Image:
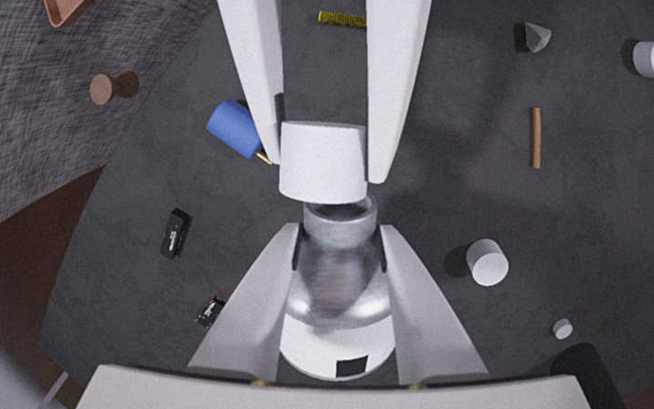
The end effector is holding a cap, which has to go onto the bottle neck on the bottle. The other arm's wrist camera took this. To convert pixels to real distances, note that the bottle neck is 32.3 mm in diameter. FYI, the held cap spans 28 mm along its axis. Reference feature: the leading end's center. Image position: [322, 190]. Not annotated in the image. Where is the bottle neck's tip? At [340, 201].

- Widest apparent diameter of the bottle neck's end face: 71 px
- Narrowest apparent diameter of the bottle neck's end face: 37 px
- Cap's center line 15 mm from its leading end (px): [325, 156]
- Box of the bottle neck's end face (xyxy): [304, 184, 376, 221]
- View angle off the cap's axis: 75.3°
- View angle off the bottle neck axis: 58.4°
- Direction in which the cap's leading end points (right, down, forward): [-0.07, 0.90, 0.42]
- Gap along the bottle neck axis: 6 mm
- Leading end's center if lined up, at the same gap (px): [340, 189]
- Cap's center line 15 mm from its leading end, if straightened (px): [322, 158]
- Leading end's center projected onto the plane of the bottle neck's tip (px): [322, 202]
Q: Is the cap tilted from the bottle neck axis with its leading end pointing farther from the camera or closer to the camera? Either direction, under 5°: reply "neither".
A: Closer
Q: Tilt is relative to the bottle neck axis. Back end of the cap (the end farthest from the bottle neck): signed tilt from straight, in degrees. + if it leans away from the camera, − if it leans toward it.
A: 15.3°
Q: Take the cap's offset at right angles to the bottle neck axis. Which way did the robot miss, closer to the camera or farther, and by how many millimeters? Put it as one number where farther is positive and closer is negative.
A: -1 mm
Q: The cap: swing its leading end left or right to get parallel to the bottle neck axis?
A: Right
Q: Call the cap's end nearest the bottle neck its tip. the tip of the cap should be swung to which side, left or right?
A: right
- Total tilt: 15.7°
